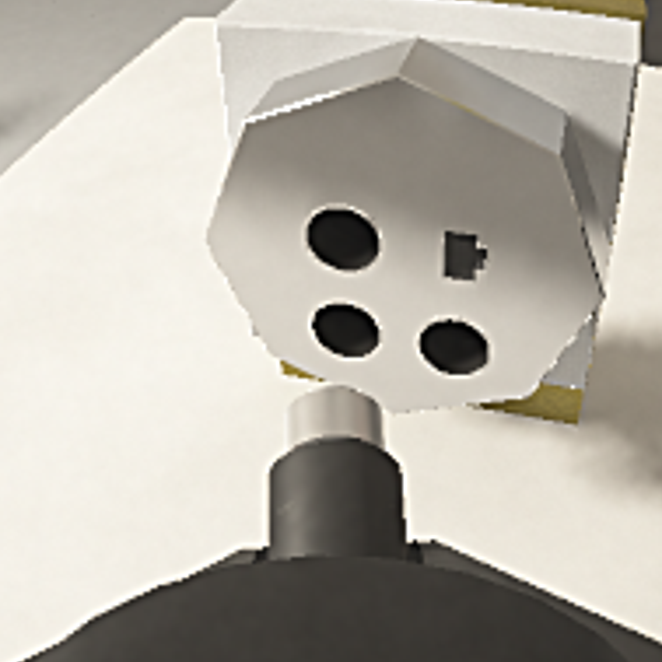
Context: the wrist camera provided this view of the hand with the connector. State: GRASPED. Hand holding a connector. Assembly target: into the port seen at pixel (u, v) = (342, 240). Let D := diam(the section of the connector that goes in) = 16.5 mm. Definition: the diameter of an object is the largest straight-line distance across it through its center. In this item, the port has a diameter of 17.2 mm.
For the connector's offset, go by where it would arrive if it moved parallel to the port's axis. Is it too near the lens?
Yes
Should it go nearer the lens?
No
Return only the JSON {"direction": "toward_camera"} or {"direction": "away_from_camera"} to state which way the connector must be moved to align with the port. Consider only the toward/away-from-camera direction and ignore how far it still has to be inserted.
{"direction": "away_from_camera"}
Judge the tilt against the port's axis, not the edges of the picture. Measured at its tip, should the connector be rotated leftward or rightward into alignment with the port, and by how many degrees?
Rightward, 20°
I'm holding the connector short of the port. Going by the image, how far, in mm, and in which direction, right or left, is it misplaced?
11 mm, right
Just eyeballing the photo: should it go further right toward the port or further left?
It should go further left.
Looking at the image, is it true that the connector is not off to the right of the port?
No
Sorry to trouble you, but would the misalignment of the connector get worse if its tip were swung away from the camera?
No
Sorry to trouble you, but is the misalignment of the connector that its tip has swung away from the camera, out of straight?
No
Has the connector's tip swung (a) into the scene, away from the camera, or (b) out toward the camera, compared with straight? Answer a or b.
b
